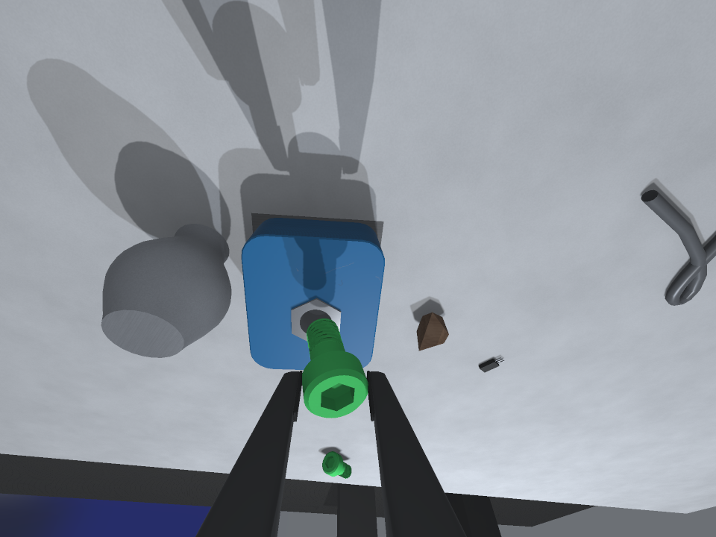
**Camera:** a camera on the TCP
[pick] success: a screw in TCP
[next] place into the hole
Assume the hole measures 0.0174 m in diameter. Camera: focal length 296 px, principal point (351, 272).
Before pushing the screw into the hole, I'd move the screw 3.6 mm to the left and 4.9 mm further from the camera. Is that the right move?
Not yet. Tilt the screw's rear end 10.8° to the left, pivoting on its tip. Then make that move, and guide it straight in.

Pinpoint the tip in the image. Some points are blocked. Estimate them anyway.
(322, 330)

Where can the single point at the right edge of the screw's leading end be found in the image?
(336, 330)

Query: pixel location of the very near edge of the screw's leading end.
(323, 318)

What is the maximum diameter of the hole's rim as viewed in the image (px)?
32 px

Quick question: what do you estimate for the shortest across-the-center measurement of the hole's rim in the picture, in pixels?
26 px

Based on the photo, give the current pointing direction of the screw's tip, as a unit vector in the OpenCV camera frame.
[-0.23, -0.43, 0.87]

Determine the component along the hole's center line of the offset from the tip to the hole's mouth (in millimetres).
12.7 mm

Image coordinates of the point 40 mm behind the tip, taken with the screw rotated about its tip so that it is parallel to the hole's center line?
(316, 397)

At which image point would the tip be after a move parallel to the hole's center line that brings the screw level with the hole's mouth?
(323, 316)

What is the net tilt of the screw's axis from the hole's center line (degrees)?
10.9°
